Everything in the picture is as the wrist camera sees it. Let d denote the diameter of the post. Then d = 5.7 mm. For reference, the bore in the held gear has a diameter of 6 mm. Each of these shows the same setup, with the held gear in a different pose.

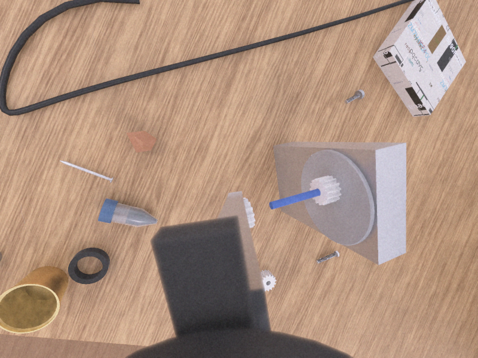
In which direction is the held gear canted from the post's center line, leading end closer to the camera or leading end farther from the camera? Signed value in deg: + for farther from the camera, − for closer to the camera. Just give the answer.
0
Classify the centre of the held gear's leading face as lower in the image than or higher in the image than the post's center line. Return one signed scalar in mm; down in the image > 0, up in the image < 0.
0.0
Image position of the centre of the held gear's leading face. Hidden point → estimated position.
(248, 212)
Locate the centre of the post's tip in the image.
(271, 205)
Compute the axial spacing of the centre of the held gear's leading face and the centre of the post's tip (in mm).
18.0

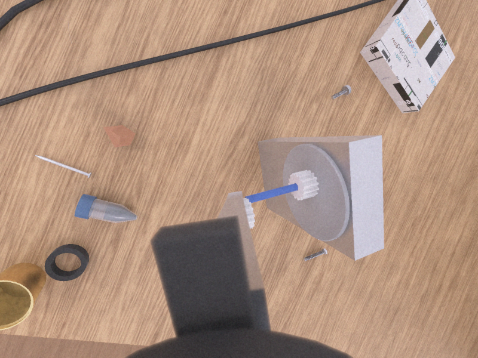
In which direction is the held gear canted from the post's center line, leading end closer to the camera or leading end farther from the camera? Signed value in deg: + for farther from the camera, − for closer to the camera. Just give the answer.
2
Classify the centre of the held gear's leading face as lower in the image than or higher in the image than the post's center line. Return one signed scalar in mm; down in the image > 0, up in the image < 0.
9.1
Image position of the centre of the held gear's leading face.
(248, 212)
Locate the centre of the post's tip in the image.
(246, 200)
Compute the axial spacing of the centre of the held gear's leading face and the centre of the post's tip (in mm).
0.9
